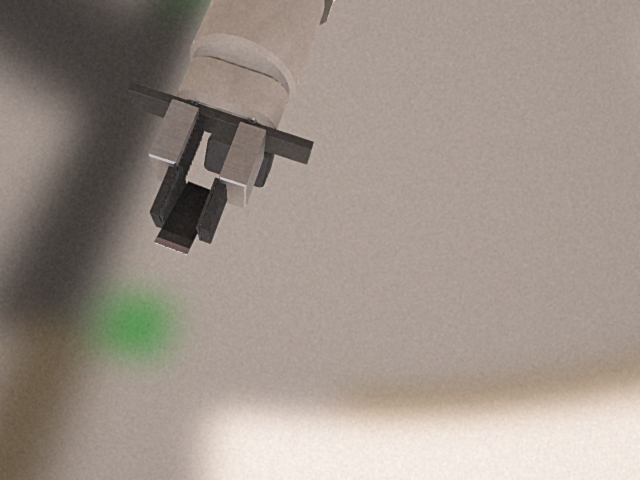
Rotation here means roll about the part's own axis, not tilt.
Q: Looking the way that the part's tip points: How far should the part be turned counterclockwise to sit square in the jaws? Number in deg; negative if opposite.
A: -5
